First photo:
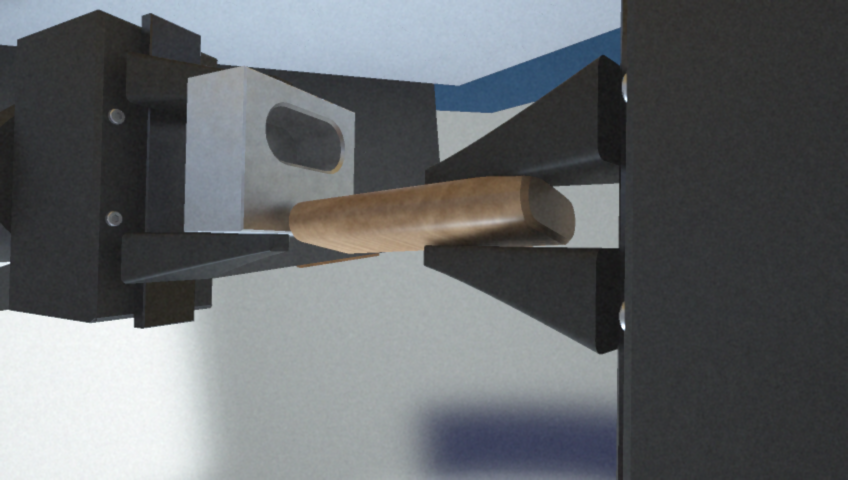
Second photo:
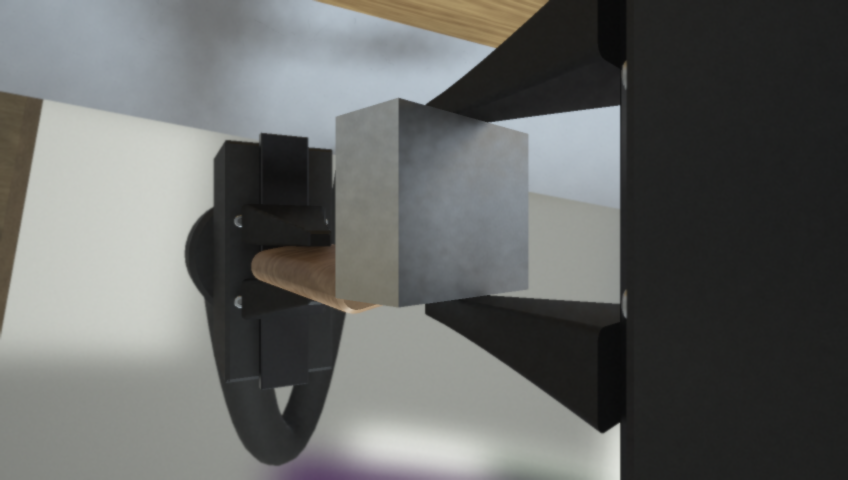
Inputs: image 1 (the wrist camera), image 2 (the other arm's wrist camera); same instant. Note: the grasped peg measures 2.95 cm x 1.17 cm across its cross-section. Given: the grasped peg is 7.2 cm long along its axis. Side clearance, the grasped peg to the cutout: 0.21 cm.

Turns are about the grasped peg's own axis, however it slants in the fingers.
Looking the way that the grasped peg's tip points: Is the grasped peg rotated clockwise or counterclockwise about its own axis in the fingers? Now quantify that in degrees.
clockwise, 11°
